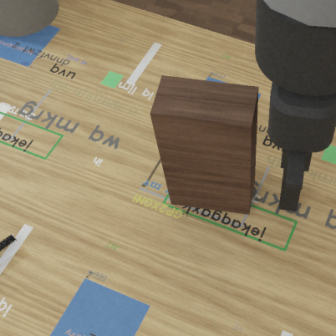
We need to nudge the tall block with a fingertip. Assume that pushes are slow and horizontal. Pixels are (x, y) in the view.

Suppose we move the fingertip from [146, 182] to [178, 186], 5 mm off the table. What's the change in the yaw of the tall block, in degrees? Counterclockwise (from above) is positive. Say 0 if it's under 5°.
0
